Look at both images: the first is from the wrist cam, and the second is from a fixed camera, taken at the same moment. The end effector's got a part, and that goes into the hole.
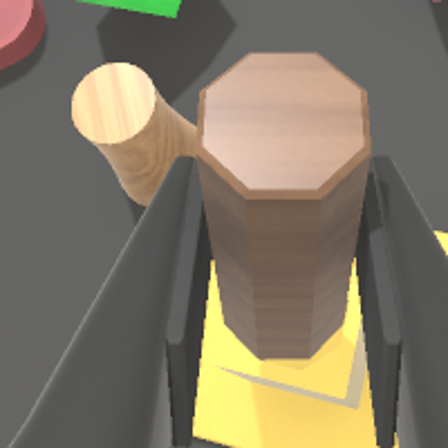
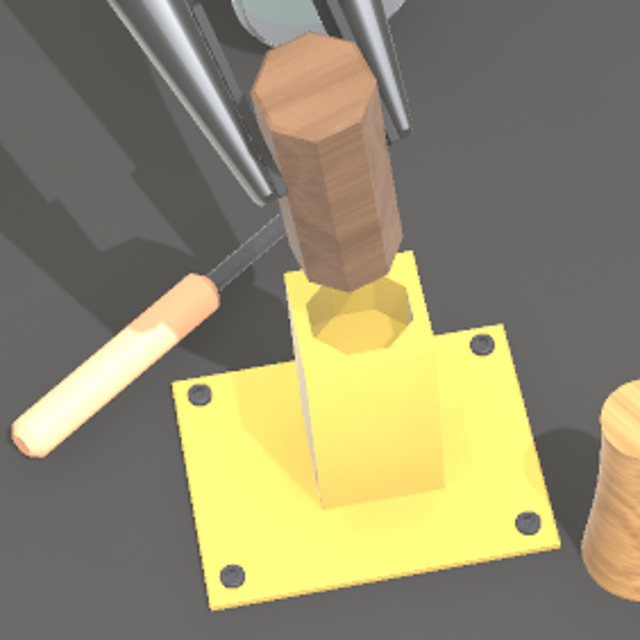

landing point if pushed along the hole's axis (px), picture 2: [353, 308]
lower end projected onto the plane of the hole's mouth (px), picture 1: [296, 317]
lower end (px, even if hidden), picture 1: [283, 301]
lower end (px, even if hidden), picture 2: [346, 243]
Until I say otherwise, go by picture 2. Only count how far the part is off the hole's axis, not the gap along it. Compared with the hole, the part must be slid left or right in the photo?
Right
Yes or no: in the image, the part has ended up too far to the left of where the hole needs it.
Yes
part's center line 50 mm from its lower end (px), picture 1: [283, 153]
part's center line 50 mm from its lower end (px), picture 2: [318, 108]
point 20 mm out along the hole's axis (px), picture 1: [278, 293]
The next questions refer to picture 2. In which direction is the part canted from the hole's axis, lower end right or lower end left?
right
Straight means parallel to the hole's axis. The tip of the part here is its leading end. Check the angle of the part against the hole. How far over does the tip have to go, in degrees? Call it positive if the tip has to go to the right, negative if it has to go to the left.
-3°
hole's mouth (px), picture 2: [359, 311]
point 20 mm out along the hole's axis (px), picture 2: [353, 243]
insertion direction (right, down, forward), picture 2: [0.06, 0.54, 0.84]
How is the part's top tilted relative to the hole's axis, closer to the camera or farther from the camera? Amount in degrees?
closer, 13°
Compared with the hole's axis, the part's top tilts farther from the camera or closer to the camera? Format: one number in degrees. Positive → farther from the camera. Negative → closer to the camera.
-13
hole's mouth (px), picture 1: [292, 310]
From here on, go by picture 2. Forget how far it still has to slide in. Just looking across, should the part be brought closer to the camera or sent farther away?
closer
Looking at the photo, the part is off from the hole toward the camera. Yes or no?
No
